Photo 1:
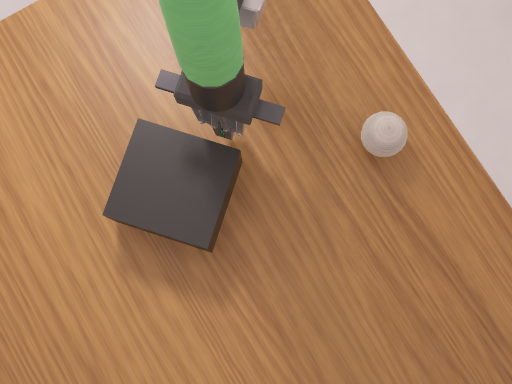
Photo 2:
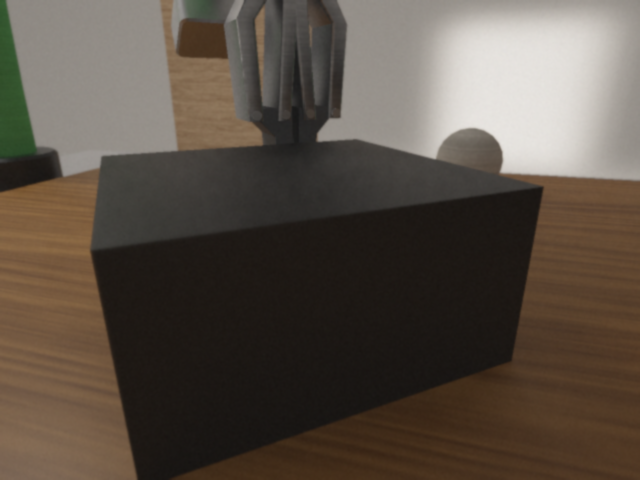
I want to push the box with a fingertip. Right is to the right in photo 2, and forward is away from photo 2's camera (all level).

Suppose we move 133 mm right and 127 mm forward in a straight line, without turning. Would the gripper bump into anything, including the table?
Yes.
